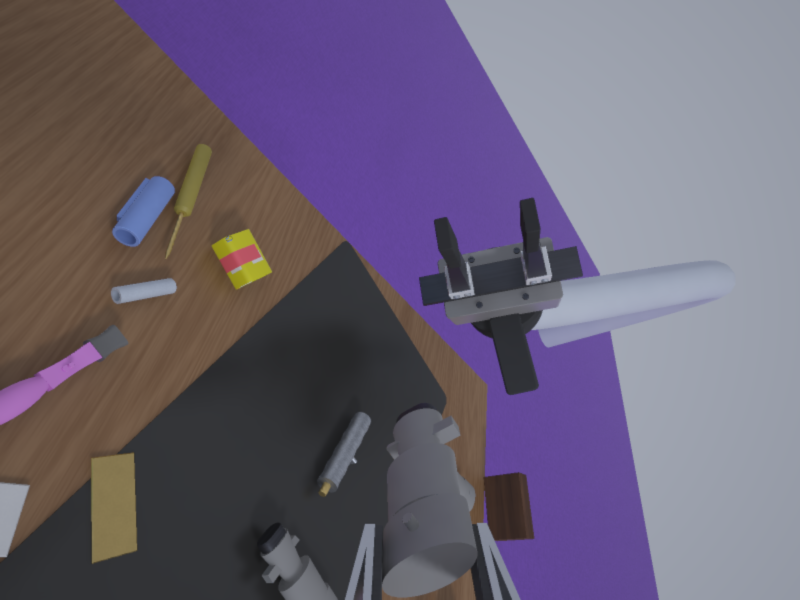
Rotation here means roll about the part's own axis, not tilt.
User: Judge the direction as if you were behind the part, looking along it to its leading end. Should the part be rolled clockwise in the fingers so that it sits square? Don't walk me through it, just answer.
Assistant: Yes
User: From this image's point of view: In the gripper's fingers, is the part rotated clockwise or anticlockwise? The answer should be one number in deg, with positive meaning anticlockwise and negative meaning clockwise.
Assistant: +32
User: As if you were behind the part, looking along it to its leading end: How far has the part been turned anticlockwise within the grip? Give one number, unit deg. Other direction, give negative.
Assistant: +32
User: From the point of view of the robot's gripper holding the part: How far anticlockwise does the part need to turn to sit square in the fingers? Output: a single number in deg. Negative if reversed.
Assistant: -32
